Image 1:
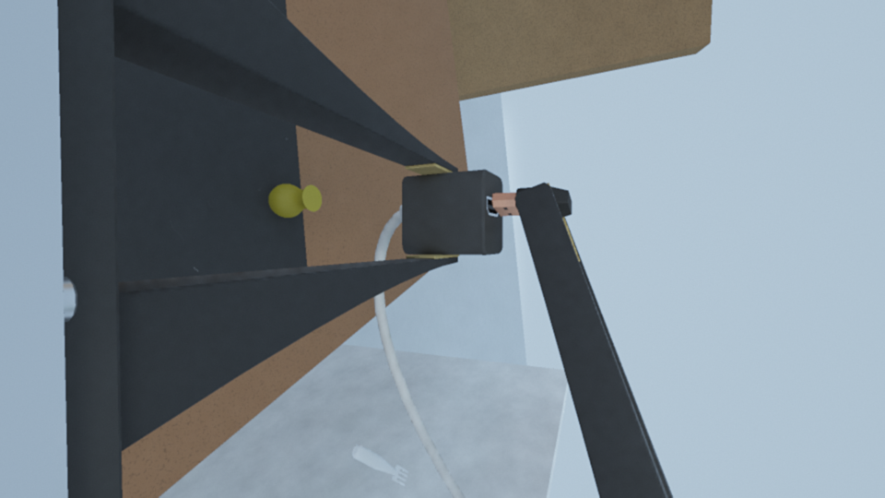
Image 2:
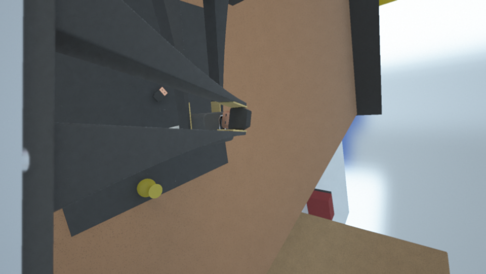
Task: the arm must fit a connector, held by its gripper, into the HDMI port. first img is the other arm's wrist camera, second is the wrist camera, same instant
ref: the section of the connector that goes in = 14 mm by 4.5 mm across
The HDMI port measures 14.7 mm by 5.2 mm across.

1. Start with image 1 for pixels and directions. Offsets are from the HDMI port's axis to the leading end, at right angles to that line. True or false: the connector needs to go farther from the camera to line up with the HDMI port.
True

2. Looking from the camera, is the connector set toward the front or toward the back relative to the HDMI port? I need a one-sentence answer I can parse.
It is set toward the front.

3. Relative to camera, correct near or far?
Far
